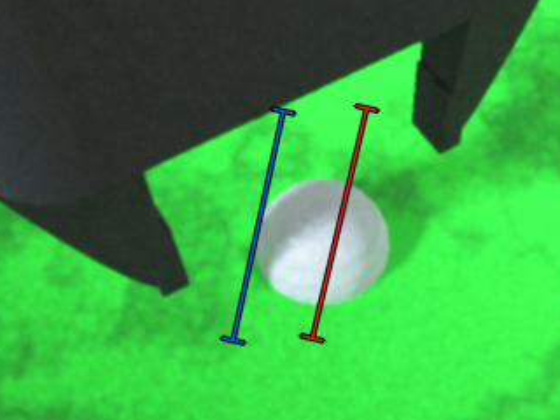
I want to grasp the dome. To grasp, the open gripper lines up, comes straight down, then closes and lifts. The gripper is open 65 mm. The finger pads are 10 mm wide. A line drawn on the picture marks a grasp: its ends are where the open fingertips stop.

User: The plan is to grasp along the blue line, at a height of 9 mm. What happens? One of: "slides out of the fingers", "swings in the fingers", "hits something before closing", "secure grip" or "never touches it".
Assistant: slides out of the fingers
